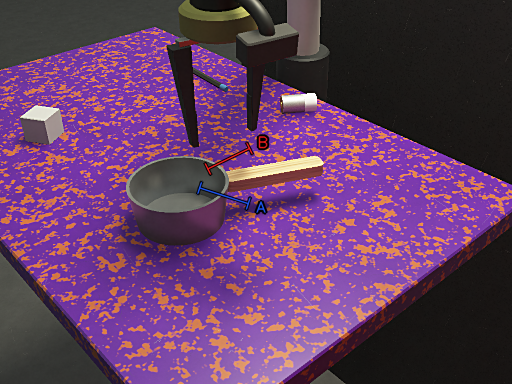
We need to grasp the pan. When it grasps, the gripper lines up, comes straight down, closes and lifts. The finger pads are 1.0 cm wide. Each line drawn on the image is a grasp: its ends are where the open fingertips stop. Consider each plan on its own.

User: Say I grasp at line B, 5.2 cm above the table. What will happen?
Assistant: The fingers miss it, and close on air.

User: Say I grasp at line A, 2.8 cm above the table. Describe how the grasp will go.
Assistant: It swings in the fingers, since they grip too far from its center of mass.
